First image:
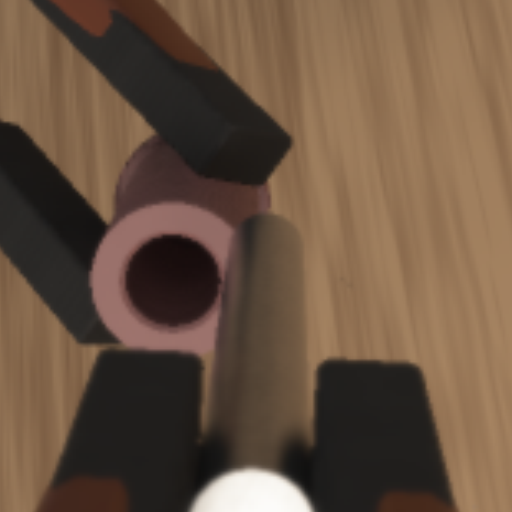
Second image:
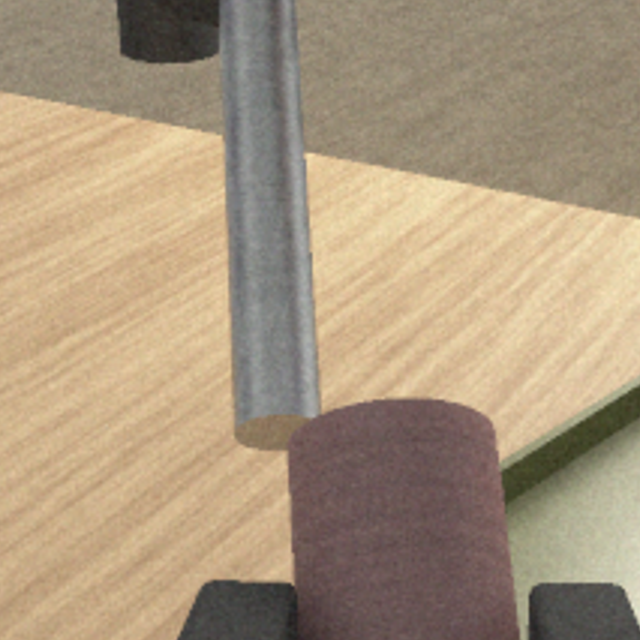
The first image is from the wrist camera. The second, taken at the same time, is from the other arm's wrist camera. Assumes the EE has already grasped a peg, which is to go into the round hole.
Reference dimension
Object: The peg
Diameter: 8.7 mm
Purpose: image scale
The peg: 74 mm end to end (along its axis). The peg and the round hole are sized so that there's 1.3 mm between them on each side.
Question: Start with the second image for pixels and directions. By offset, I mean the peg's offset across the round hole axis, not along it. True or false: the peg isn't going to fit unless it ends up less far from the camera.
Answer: True
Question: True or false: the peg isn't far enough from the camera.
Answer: False
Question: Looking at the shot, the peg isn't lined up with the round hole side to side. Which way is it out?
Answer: Left
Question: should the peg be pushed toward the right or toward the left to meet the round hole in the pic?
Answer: toward the right
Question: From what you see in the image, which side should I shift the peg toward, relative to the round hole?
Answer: The right
